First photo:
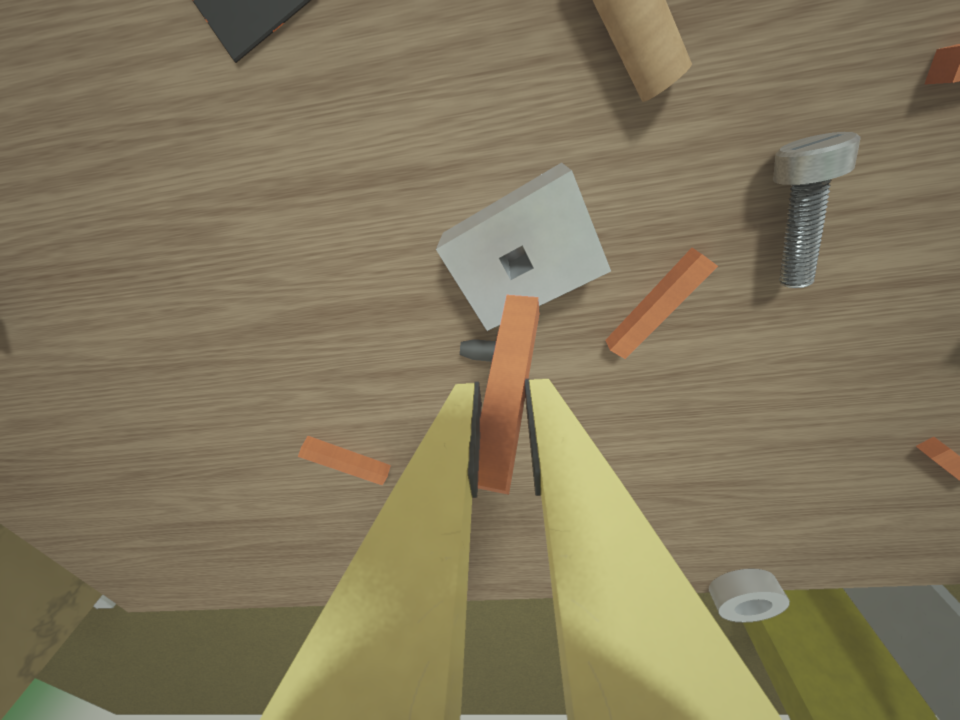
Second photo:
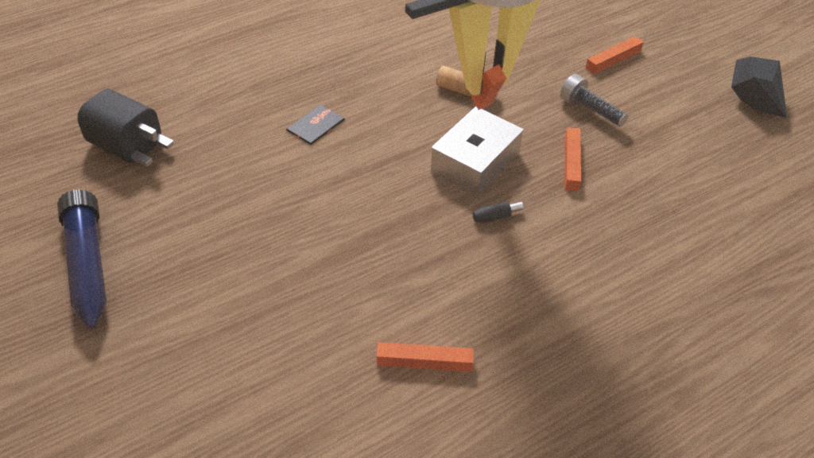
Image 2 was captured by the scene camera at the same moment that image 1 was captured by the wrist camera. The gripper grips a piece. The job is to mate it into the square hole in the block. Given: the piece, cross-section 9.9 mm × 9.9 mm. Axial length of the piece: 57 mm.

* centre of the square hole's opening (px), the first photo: (516,263)
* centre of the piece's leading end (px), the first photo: (523,304)
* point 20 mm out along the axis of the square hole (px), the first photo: (519,282)
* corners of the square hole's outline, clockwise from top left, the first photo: (498,258), (522,245), (534,268), (510,280)
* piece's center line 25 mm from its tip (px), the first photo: (509,376)
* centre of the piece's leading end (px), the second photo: (481,101)
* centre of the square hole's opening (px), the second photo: (475,140)
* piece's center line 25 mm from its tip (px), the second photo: (487,90)
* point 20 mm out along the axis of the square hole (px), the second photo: (477,118)
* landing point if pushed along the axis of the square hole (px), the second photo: (476,140)
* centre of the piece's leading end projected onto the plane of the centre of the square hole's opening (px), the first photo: (517,265)
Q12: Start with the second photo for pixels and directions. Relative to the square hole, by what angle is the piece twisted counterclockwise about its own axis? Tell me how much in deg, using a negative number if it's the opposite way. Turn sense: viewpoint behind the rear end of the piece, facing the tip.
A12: -24
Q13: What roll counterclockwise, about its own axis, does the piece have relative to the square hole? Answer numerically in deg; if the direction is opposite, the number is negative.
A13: -24
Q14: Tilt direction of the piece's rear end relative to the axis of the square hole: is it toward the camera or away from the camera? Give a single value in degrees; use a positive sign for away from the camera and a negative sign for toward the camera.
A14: -34
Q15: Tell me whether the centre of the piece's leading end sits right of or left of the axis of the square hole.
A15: right
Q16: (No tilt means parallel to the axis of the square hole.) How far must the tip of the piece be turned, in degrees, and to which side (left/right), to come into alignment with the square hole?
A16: 7 degrees, right
